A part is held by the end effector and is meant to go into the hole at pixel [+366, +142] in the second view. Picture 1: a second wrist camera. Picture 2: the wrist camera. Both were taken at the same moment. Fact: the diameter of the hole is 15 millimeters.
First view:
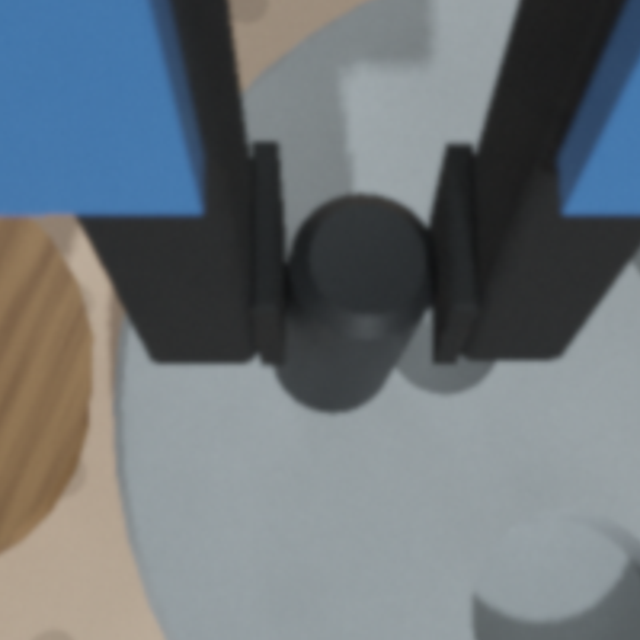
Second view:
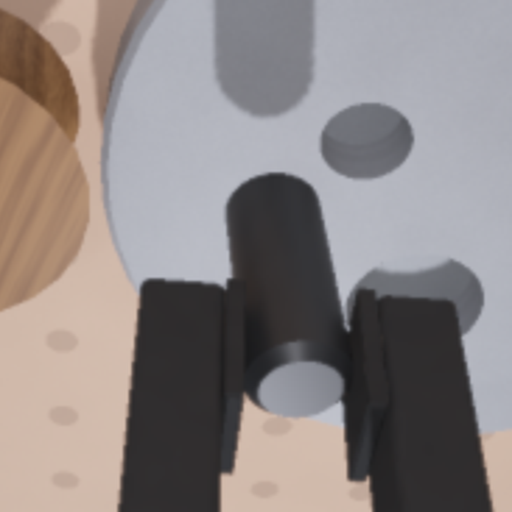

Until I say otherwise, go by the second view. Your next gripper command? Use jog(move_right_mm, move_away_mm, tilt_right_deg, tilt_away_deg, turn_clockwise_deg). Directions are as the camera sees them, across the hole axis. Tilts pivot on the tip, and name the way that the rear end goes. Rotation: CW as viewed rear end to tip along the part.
jog(15.9, -1.3, -3, -1, 0)
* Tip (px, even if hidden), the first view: (330, 357)
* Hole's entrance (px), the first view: (443, 338)
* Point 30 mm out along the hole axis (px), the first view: (477, 268)
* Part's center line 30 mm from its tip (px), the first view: (358, 284)
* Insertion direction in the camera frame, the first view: [-0.12, 0.27, 0.96]
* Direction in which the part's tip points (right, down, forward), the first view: [-0.17, 0.26, 0.95]
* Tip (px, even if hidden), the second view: (271, 203)
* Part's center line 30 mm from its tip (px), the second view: (294, 345)
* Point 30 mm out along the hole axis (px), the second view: (391, 268)
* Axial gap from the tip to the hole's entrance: 10.7 mm
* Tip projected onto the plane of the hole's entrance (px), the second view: (268, 161)
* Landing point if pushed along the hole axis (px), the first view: (327, 377)
